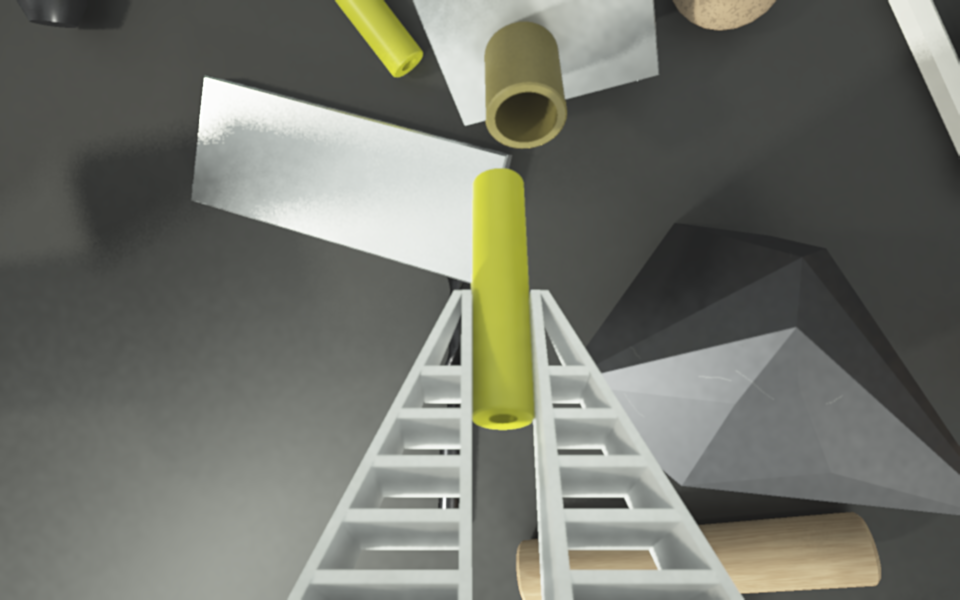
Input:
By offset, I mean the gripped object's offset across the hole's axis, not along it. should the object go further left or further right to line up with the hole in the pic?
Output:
further right
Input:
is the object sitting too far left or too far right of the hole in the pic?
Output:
too far left
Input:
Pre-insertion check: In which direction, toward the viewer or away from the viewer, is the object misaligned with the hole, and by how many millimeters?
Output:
Away from the viewer, 3.4 mm
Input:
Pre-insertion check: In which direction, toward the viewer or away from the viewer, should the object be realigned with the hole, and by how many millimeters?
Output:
Toward the viewer, 3.4 mm
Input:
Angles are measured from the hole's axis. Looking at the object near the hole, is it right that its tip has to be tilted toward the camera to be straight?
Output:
No
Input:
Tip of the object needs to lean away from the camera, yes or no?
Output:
Yes
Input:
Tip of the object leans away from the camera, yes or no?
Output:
No
